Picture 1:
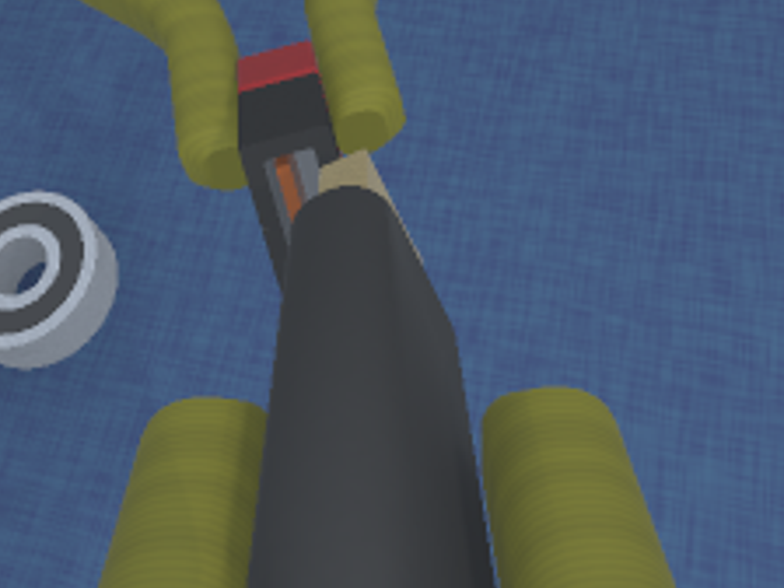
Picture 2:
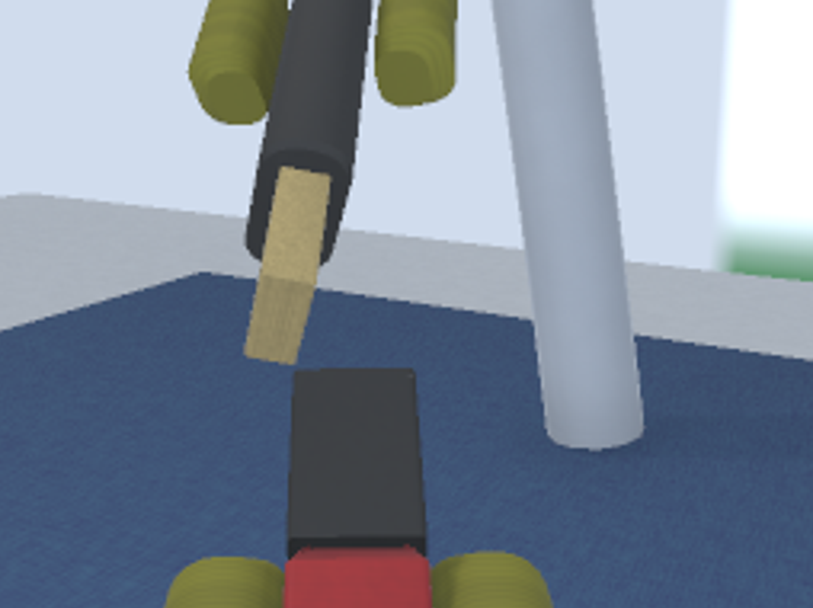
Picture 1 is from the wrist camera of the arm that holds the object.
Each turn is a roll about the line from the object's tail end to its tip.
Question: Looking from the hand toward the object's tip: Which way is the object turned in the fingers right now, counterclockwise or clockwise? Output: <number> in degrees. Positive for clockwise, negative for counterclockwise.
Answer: -23

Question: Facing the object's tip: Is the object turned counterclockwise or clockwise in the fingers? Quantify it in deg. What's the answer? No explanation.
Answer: 23° clockwise

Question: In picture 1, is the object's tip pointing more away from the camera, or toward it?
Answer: Away

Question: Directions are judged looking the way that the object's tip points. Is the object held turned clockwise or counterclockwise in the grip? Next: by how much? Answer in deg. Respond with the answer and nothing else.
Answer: 23° counterclockwise
